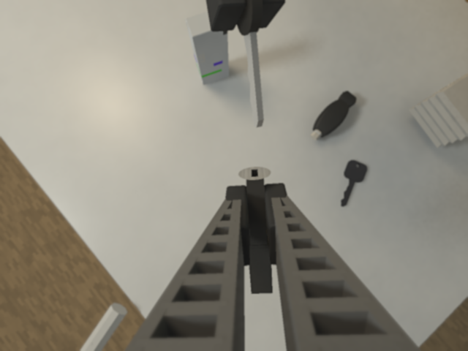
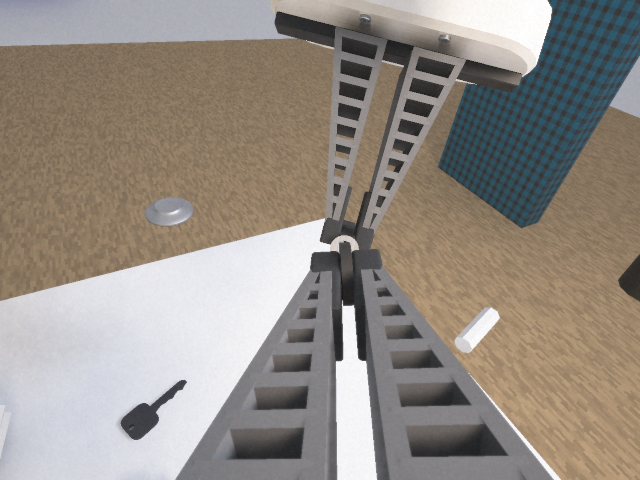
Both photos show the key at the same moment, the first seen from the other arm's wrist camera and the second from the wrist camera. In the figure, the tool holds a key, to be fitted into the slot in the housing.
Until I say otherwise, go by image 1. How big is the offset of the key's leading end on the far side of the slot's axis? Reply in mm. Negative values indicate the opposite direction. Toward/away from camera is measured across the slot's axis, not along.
-3.3
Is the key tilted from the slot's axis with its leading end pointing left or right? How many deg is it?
2.2° right
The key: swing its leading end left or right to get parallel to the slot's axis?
left
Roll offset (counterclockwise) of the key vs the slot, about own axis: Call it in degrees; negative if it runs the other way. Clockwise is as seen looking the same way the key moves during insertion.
17.9
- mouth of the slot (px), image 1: (254, 173)
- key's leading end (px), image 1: (258, 126)
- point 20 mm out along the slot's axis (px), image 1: (251, 124)
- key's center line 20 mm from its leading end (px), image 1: (252, 68)
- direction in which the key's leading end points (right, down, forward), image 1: [0.12, 0.91, 0.40]
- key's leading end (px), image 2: (341, 249)
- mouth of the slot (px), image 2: (344, 249)
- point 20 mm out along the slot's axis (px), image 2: (344, 258)
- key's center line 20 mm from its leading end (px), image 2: (343, 259)
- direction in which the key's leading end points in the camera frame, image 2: [0.02, -0.16, 0.99]
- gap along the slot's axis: 20.0 mm
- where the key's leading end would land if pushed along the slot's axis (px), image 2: (341, 241)
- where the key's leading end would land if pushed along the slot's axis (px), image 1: (260, 176)
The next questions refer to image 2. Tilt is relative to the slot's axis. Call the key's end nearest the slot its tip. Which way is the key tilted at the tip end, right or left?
Left
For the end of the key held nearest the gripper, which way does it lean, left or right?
right
